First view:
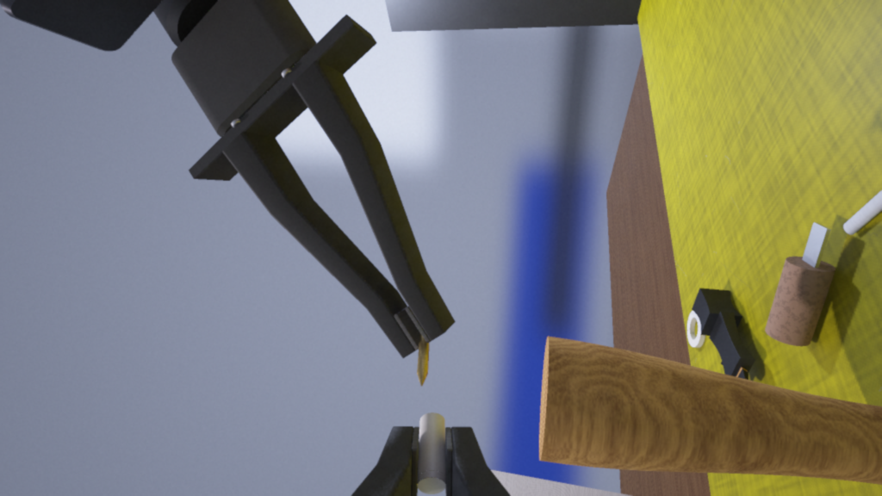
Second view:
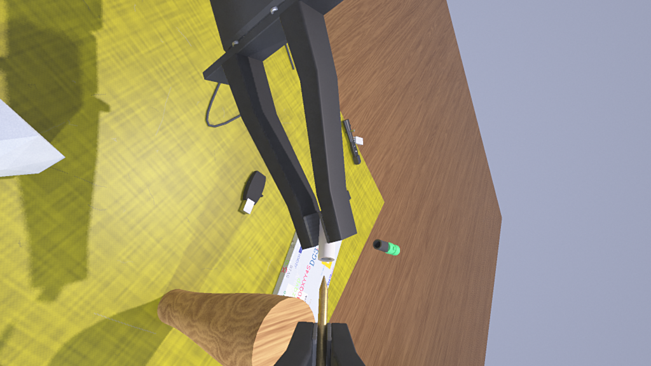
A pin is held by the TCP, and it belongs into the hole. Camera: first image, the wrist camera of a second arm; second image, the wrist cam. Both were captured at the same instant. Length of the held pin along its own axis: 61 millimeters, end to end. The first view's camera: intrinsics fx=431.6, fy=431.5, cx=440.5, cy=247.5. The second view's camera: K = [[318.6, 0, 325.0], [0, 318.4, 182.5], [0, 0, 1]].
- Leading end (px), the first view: (421, 385)
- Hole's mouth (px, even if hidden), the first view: (432, 421)
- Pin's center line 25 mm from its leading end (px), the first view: (424, 341)
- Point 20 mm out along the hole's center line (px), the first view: (433, 379)
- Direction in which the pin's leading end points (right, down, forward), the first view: [-0.01, 0.48, -0.88]
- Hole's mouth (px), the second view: (326, 259)
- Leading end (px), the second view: (324, 275)
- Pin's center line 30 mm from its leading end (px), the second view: (321, 342)
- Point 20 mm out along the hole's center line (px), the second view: (324, 298)
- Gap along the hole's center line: 10.8 mm
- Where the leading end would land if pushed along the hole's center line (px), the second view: (324, 254)
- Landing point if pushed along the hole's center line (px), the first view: (420, 409)
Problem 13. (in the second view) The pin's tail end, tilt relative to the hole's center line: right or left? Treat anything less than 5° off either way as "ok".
ok
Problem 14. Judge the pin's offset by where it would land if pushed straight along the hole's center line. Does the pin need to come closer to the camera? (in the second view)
No.
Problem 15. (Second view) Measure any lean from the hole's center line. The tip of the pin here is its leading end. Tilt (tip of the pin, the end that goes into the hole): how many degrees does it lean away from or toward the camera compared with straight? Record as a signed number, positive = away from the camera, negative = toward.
-1.6°
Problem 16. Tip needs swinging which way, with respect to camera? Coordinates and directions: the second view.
Away from the camera.
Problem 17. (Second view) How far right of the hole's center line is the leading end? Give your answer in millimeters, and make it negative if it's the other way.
-0.8
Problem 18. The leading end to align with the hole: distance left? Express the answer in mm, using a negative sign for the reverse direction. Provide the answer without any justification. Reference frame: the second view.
-0.8
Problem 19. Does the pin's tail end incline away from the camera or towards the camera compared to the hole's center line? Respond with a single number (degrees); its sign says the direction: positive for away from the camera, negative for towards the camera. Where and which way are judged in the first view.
1.4
